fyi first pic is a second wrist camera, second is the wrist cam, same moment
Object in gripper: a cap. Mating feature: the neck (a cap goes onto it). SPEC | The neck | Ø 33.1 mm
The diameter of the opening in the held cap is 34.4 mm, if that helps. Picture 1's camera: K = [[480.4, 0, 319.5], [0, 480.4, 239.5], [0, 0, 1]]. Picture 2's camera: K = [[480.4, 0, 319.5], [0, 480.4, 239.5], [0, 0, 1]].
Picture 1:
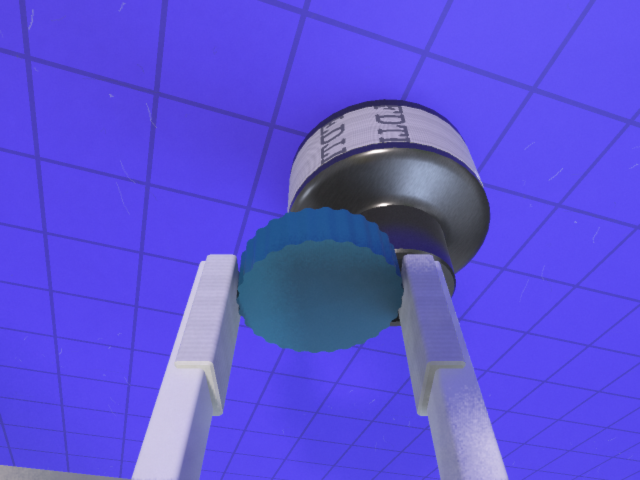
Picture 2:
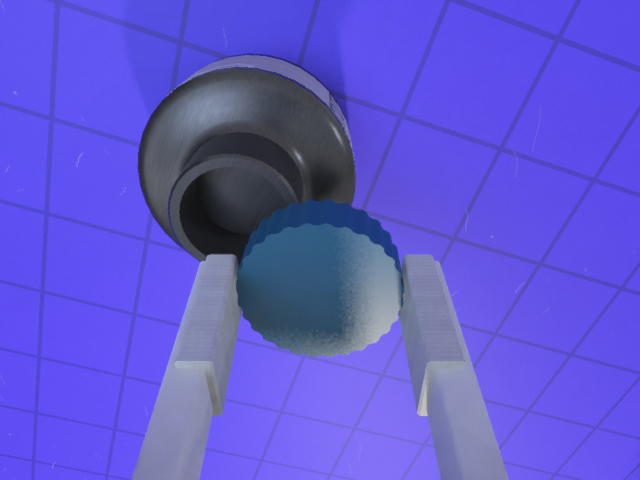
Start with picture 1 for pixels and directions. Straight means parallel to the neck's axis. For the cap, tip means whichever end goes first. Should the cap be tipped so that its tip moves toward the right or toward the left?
Its tip should move toward the right.

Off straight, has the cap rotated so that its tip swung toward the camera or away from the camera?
Away from the camera

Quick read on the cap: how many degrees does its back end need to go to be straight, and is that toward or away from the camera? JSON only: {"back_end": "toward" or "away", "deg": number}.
{"back_end": "away", "deg": 3}

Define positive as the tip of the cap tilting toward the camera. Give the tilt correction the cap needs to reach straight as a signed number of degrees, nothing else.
3

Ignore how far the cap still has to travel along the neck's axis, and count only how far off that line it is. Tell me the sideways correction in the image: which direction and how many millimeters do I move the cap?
Right, 20 mm

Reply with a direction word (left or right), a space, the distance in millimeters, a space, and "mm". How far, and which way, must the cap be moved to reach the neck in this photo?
right 20 mm

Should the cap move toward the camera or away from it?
away
